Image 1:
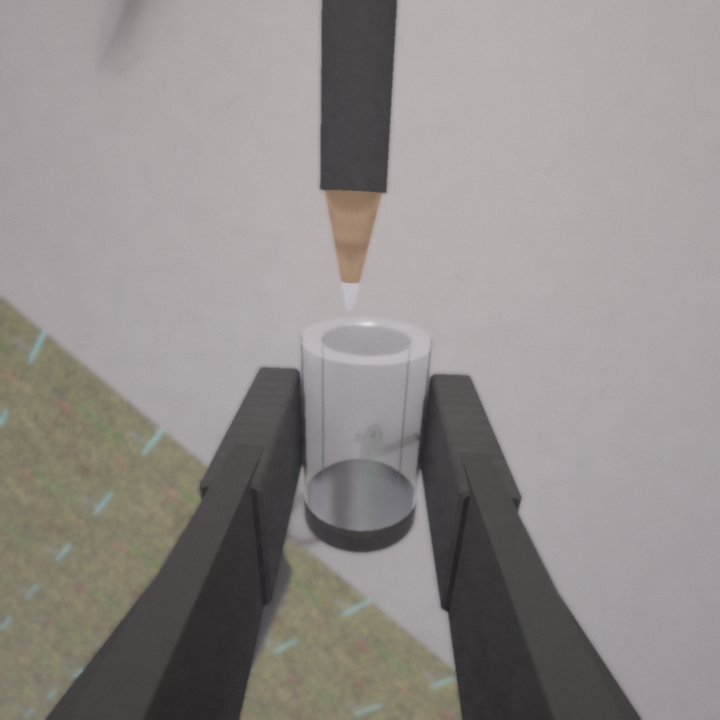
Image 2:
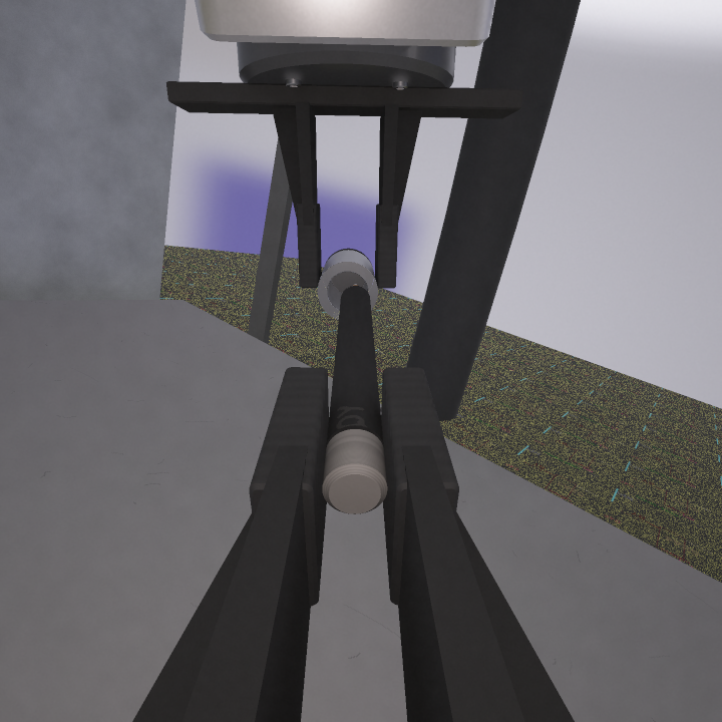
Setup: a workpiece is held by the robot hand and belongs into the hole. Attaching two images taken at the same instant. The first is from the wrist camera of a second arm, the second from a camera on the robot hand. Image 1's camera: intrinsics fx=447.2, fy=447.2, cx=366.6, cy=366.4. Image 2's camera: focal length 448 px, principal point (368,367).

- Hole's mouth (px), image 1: (366,337)
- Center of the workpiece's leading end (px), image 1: (349,309)
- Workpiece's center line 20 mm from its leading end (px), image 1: (354,165)
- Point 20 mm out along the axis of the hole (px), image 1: (371,210)
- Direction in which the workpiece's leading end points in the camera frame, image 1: [-0.05, 0.94, 0.34]
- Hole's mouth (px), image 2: (347,292)
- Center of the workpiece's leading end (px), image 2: (355,285)
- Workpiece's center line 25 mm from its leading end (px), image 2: (355,308)
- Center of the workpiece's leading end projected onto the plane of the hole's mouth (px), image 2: (355,281)
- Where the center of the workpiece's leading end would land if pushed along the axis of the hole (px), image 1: (348,345)
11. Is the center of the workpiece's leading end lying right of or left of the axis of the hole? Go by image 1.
Left
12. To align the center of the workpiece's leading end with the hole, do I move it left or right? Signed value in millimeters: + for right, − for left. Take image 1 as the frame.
2.8
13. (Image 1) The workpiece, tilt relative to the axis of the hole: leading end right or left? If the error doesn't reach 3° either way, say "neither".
neither
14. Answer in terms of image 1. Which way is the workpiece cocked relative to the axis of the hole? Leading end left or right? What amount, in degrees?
0.5° left
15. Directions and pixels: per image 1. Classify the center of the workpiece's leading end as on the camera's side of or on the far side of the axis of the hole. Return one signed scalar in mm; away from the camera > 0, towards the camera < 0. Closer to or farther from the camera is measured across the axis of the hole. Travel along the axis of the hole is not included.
-3.8
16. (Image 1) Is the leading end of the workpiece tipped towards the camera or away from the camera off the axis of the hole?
Towards
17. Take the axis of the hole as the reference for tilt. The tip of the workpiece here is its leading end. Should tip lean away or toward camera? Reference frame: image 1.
away
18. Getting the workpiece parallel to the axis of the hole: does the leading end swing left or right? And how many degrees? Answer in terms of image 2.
0.5° left
